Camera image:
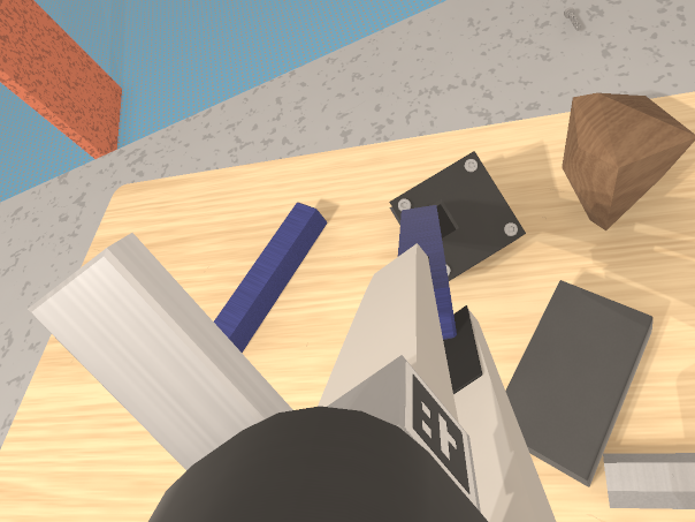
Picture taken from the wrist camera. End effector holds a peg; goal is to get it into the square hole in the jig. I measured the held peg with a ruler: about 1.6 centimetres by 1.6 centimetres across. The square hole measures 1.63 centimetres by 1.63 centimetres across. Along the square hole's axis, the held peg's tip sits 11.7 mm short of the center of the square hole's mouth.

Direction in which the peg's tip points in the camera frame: [-0.02, -0.22, 0.98]
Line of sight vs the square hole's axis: 4°
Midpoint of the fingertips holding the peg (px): [426, 296]
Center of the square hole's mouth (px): [435, 222]
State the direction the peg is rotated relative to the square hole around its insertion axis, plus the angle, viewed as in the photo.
clockwise, 22°
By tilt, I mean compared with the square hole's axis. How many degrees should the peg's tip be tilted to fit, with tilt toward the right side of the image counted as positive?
2°
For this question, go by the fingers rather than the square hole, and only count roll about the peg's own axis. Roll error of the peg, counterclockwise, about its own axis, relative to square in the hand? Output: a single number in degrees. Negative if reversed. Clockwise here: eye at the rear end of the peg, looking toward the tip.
-28
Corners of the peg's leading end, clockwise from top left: [403, 211], [434, 206], [439, 235], [408, 240]
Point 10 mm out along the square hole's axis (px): [436, 220]
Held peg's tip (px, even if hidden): [421, 223]
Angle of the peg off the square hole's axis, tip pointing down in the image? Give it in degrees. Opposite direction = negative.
-20
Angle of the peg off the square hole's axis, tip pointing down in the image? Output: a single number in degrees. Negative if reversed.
-20
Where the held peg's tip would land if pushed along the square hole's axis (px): [421, 225]
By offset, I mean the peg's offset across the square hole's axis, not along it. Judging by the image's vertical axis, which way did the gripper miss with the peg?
Down
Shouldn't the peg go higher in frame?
Yes
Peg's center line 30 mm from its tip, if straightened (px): [420, 218]
